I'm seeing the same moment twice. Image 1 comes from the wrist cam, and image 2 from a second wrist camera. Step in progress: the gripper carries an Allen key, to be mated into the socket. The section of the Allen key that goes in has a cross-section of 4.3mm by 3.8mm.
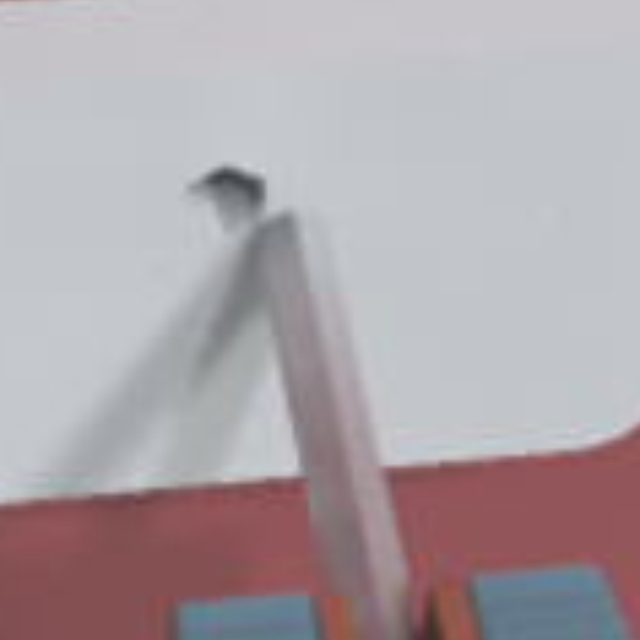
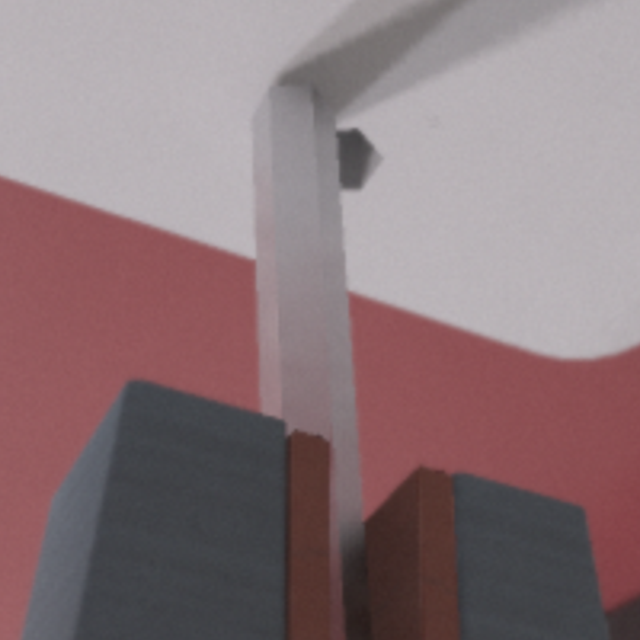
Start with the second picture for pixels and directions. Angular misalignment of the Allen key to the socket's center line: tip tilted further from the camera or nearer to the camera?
Further
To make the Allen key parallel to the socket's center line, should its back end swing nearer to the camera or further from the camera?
Further
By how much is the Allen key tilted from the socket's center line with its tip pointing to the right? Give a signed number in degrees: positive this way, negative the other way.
-2.0
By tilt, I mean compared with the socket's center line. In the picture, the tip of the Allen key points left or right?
left
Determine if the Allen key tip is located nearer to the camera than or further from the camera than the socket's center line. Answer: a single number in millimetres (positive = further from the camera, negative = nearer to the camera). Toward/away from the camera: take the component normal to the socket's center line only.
-3.7
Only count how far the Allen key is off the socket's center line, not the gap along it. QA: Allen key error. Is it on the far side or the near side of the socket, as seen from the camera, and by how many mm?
Near side, 3.7 mm
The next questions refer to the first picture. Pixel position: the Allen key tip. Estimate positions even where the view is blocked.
[289, 231]
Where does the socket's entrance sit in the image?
[224, 201]
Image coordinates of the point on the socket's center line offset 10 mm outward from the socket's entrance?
[252, 334]
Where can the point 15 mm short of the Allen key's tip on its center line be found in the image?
[337, 451]
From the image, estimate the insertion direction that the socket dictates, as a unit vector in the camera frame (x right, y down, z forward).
[-0.13, -0.82, 0.56]
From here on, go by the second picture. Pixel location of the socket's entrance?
[336, 160]
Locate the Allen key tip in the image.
[293, 112]
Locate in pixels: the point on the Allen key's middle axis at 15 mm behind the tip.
[303, 323]
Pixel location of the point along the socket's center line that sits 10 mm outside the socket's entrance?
[338, 306]
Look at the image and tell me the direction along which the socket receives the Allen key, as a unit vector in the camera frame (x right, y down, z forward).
[-0.01, -0.90, 0.45]
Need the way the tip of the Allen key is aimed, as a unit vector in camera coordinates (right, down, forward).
[-0.04, -0.85, 0.52]
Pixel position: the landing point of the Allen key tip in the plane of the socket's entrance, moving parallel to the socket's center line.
[293, 107]
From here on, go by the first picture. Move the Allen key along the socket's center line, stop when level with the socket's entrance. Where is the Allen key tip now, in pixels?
[288, 227]
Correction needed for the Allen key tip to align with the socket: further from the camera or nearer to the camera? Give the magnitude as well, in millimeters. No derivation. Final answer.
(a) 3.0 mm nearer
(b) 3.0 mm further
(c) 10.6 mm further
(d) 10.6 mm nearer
a
